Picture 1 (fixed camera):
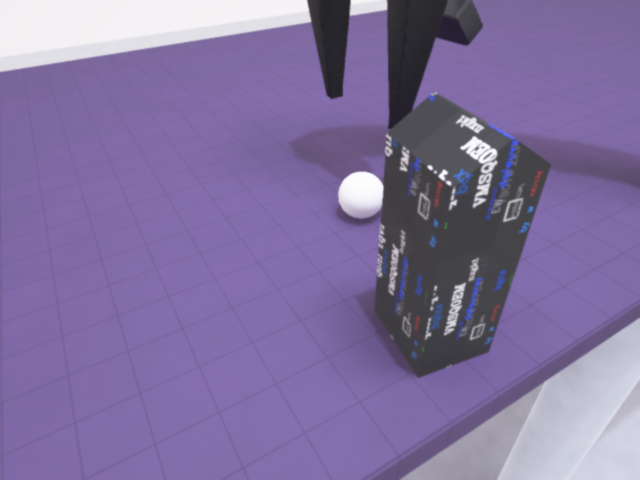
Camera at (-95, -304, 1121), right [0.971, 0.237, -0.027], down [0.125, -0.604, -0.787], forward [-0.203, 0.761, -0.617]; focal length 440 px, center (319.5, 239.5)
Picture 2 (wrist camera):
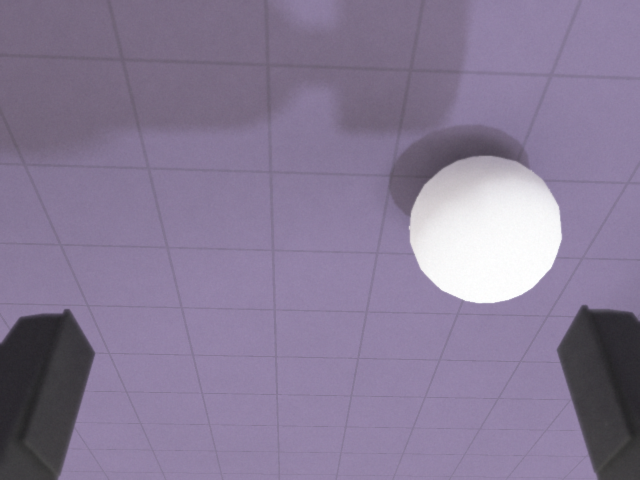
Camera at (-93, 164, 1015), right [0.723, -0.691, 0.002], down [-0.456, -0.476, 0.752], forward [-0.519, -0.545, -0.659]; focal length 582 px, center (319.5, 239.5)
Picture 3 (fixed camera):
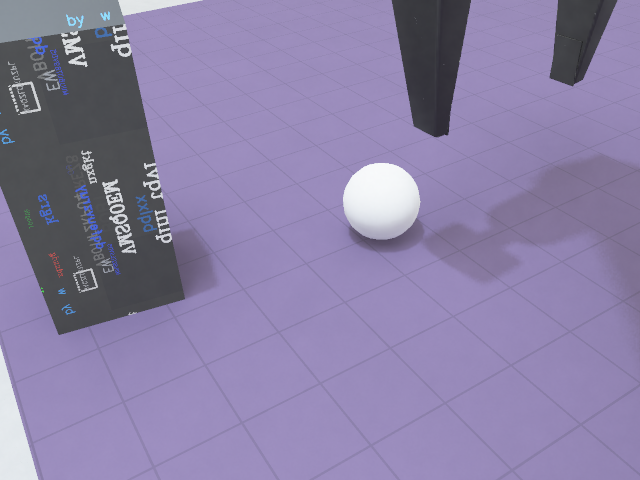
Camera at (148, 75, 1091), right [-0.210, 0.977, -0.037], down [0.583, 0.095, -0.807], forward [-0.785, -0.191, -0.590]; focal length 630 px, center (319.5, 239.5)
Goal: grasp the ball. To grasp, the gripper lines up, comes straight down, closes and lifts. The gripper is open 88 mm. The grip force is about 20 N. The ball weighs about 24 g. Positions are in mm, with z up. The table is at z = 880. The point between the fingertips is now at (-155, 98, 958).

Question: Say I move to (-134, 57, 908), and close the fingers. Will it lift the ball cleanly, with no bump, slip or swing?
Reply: No
